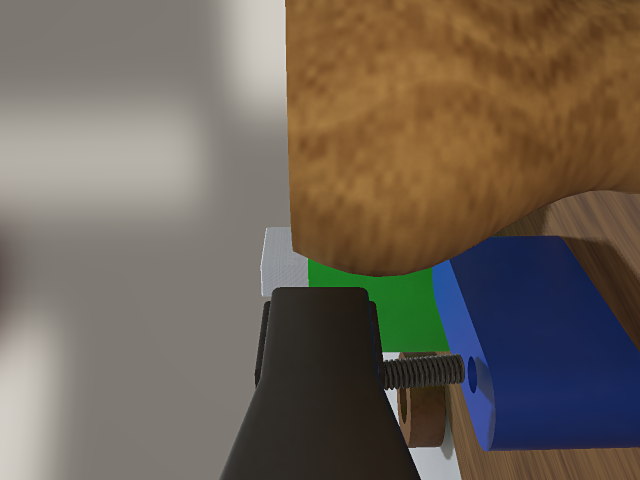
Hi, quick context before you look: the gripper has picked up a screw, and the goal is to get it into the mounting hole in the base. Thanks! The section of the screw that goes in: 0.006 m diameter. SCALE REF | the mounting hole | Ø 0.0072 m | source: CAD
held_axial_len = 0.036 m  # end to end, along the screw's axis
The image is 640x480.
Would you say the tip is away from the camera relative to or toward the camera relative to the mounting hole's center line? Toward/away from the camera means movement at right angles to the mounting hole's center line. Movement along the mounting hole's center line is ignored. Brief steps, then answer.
Tip at (460, 368), mounting hole at (472, 374)
Gap along the axis ≈ 2.7 mm
Pushed straight in, it lands at (474, 368)
Its miss has a component of 2.4 px toward the camera
Scale that way ≈ 1.27 px/mm
Offset = 2.4 / 1.27 = 1.9 mm
=> Toward
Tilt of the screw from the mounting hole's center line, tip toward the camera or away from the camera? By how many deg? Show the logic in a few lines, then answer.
If it were straight, the screw would be seen about 77° from end-on
It's seen about 72° from end-on
Its back end leans 77 - 72 = 5° toward the camera, so its tip points away from the camera
=> Away, 5 degrees
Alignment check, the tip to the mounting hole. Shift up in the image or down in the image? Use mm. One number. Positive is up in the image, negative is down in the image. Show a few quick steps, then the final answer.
Tip at (460, 368), mounting hole at (472, 374)
Gap along the axis ≈ 2.7 mm
Pushed straight in, it lands at (474, 368)
Its miss has a component of 6.7 px up in the image
Scale that way ≈ 5.22 px/mm
Offset = 6.7 / 5.22 = 1.3 mm
=> -1.3
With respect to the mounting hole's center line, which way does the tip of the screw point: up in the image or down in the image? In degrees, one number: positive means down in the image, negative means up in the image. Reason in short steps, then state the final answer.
Tip at (460, 368)
10 mm back along its center line: (410, 372)
If it were straight, that would be at (408, 369)
The difference has a component of 3.4 px down in the image
At about 5.28 px/mm, that's 3.4 / 5.28 = 0.6 mm
Its back end leans asin(0.6 / 10) = 3° that way, so its tip points up in the image
=> -3
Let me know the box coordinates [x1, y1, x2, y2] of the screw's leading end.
[455, 353, 465, 383]
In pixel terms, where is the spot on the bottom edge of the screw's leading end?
(462, 383)
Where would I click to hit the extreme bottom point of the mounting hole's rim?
(473, 393)
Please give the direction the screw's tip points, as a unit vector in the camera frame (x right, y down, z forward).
[0.99, -0.06, 0.13]
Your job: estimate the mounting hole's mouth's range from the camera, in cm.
13.5 cm
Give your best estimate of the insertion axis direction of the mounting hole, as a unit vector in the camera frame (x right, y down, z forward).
[1.00, -0.02, 0.02]
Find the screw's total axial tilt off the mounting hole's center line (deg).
7 degrees
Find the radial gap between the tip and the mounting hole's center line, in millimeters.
2.3 mm
